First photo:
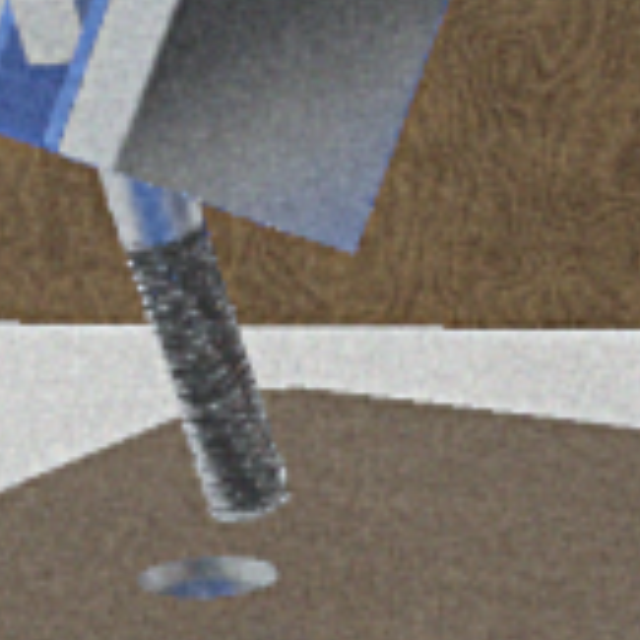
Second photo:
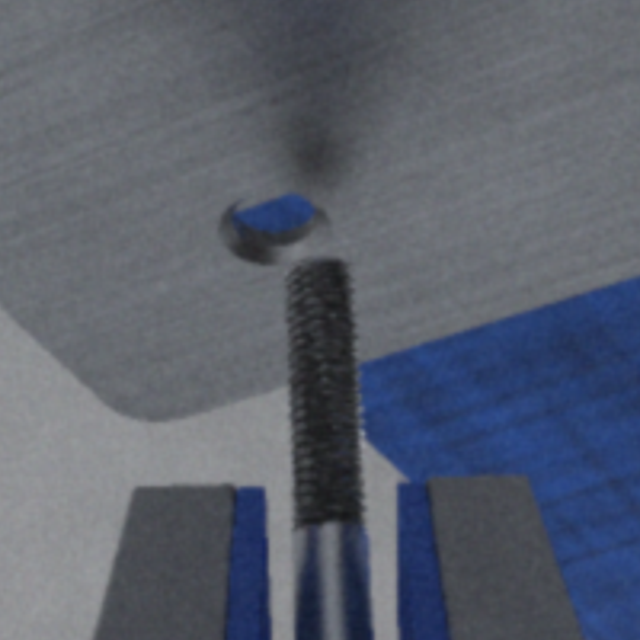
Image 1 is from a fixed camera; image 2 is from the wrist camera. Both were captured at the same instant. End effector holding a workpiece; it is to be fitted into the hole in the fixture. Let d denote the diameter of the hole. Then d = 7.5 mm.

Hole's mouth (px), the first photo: (207, 577)
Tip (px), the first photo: (251, 502)
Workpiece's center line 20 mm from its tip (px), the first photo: (168, 244)
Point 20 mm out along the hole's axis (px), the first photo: (191, 299)
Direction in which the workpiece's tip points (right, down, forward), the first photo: [0.30, 0.90, 0.31]
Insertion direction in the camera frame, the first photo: [0.06, 0.98, 0.20]
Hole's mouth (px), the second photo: (275, 230)
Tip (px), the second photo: (320, 269)
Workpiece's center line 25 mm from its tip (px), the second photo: (331, 585)
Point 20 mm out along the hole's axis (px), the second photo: (275, 430)
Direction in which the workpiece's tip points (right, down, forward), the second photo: [-0.03, -0.84, 0.54]
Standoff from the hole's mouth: 6 mm
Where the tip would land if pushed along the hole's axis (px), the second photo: (318, 215)
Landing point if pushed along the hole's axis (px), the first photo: (256, 584)
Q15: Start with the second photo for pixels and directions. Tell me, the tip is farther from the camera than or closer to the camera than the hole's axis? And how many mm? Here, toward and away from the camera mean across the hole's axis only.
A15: Closer, 2 mm
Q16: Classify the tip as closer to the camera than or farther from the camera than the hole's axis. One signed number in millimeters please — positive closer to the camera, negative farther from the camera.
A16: +2
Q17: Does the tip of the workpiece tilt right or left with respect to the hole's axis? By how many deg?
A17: Left, 1°
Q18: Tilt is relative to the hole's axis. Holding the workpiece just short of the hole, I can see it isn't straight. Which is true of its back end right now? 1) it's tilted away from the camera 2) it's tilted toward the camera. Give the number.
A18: 1
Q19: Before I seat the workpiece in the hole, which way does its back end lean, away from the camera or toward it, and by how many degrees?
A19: Away from the camera, by 16 degrees.
